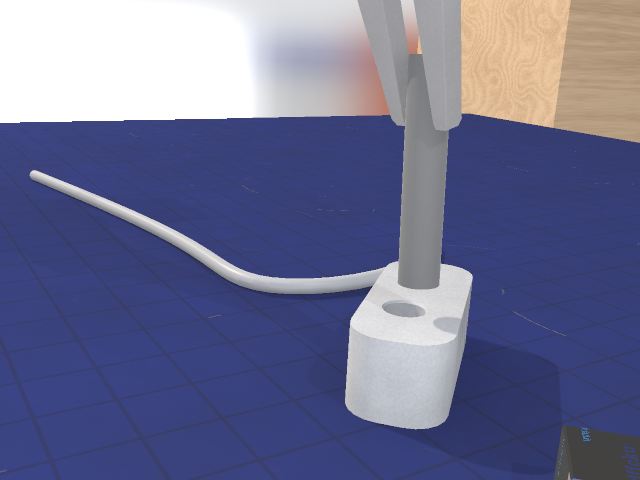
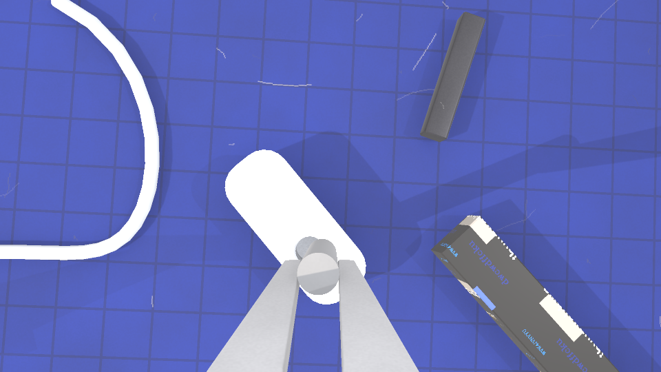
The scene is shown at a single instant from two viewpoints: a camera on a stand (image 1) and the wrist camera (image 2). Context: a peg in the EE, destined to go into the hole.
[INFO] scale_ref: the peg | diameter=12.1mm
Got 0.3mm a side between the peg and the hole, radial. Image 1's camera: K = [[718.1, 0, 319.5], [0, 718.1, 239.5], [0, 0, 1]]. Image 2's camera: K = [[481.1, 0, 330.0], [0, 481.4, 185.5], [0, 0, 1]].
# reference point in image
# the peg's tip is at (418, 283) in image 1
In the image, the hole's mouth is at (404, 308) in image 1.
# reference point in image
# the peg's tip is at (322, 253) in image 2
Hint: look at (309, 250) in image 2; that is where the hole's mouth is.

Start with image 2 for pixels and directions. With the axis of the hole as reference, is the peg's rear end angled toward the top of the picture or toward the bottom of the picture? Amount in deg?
0.0°
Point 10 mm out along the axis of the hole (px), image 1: (407, 277)
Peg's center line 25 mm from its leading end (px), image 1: (422, 199)
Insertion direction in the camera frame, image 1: [-0.05, 0.96, 0.28]
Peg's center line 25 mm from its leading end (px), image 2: (320, 259)
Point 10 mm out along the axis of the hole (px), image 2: (310, 252)
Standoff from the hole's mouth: 10 mm
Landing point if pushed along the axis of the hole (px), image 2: (321, 251)
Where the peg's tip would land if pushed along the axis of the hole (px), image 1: (415, 314)
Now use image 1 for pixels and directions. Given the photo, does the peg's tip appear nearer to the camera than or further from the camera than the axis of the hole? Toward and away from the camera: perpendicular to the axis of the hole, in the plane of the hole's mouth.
Nearer
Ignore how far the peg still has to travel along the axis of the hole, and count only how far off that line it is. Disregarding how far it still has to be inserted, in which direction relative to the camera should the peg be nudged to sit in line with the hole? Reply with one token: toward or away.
away
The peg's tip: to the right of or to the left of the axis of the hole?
Right
